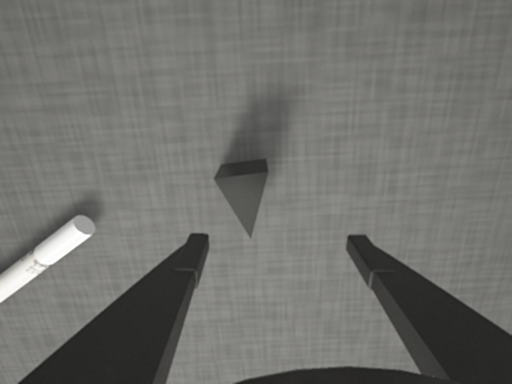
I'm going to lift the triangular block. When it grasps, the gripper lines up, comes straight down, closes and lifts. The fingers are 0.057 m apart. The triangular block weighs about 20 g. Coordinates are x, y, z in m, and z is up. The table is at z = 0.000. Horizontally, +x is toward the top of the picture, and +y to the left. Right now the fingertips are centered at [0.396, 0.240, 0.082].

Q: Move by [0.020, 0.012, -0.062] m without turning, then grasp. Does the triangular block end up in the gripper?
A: No.

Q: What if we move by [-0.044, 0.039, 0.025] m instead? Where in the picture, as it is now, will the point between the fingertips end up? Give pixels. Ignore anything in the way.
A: [179, 377]

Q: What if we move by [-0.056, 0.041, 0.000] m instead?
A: [190, 345]

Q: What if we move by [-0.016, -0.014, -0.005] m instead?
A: [306, 267]

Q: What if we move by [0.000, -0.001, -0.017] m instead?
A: [277, 224]
